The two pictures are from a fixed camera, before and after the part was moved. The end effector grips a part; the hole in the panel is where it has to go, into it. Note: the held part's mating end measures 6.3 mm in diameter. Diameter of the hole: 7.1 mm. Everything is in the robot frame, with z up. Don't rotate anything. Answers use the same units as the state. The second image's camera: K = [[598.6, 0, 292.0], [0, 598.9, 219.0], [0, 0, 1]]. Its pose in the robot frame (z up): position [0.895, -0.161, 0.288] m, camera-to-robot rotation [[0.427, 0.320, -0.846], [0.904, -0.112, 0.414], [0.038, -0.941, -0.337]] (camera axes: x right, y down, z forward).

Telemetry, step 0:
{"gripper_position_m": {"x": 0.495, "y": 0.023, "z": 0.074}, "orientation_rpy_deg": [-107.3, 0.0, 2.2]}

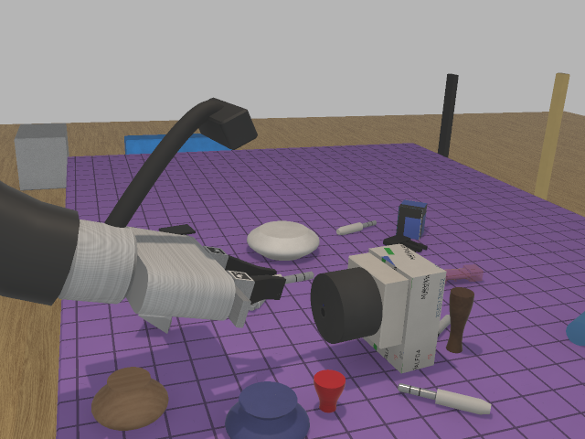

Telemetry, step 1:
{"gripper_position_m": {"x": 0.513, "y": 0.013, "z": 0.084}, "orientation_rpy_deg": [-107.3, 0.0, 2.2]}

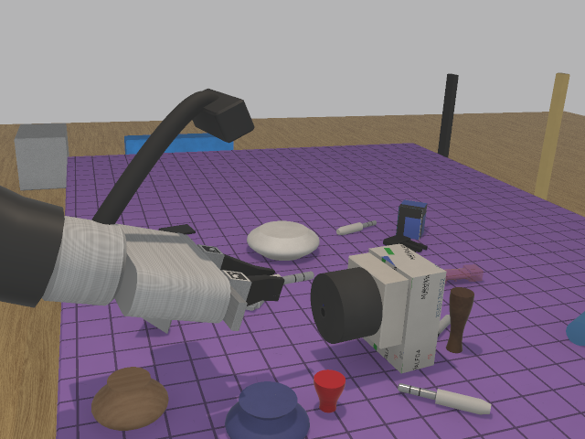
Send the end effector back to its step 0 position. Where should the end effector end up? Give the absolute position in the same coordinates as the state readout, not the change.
{"x": 0.495, "y": 0.023, "z": 0.074}
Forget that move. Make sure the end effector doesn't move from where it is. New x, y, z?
{"x": 0.513, "y": 0.013, "z": 0.084}
